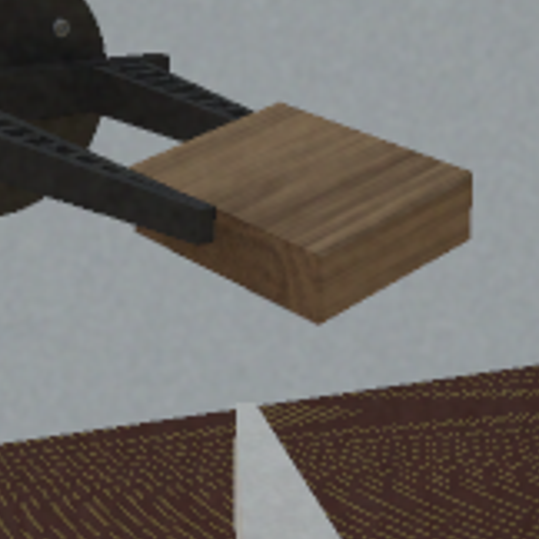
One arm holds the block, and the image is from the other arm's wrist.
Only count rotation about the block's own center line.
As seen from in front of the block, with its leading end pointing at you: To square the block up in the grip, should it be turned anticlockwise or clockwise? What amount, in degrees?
Clockwise, 13°

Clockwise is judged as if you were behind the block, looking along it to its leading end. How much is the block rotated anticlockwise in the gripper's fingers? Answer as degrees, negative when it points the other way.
-13

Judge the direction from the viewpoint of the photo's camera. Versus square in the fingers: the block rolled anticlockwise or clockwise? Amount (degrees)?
Anticlockwise, 13°

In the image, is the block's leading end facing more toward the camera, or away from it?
Toward

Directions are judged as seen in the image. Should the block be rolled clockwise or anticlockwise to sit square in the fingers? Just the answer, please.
Clockwise
